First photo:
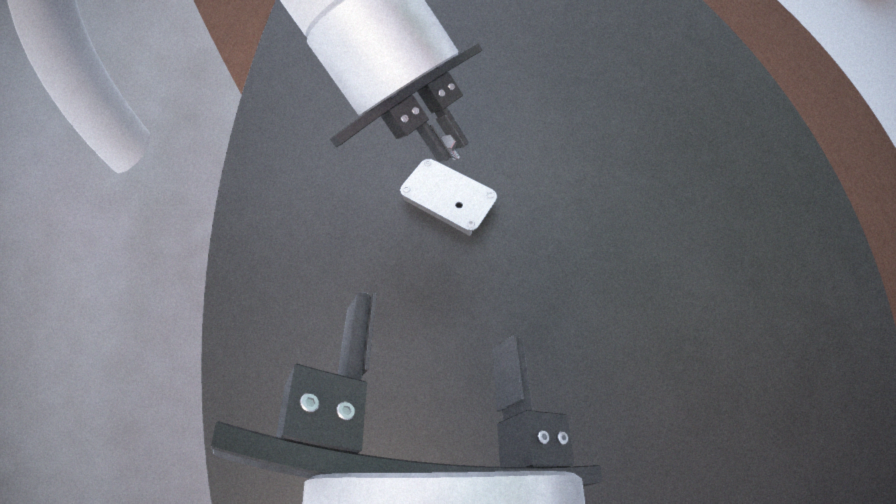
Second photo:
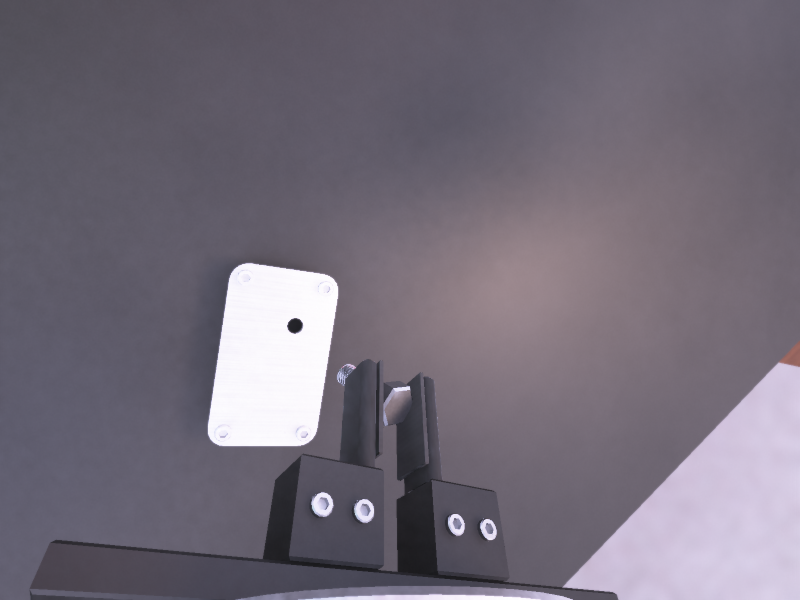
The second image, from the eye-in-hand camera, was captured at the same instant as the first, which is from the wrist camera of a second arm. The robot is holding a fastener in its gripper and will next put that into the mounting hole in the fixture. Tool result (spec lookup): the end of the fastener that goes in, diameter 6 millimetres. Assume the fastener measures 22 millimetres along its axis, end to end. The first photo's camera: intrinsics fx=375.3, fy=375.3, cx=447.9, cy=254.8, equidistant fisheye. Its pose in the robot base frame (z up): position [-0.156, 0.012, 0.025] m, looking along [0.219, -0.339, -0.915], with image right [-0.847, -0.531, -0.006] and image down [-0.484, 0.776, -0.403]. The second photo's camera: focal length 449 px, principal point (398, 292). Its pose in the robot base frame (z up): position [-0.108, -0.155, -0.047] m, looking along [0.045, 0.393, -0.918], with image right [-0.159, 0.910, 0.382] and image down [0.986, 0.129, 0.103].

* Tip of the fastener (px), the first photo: (455, 155)
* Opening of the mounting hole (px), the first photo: (459, 205)
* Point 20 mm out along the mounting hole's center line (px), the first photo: (459, 190)
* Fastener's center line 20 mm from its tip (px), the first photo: (447, 142)
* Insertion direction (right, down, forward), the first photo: [0.01, 0.40, 0.91]
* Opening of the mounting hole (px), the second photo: (295, 325)
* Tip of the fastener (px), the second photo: (345, 373)
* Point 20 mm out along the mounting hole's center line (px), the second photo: (304, 335)
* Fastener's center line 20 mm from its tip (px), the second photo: (394, 404)
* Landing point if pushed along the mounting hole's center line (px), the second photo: (302, 331)
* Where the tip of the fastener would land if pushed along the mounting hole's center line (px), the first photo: (455, 206)
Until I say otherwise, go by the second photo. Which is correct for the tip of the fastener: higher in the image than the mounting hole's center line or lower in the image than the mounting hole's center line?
Lower
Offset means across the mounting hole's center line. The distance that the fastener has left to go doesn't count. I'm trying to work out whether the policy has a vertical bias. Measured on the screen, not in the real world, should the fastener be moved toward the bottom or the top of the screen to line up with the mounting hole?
Top
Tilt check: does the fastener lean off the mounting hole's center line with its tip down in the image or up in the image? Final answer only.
Up
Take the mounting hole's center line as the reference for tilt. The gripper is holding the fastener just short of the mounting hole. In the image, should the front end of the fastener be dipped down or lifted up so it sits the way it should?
down
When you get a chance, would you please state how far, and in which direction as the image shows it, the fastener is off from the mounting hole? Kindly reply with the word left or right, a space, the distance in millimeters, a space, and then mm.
right 2.7 mm
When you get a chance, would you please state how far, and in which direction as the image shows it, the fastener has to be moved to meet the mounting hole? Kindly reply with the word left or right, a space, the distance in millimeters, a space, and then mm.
left 2.7 mm
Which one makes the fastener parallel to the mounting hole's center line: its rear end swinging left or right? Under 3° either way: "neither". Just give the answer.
Left
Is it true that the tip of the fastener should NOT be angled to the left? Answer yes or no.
yes
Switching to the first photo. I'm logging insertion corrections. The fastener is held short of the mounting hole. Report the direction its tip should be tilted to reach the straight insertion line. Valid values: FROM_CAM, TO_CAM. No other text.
TO_CAM
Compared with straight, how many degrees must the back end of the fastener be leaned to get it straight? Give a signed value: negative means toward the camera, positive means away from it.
+16°
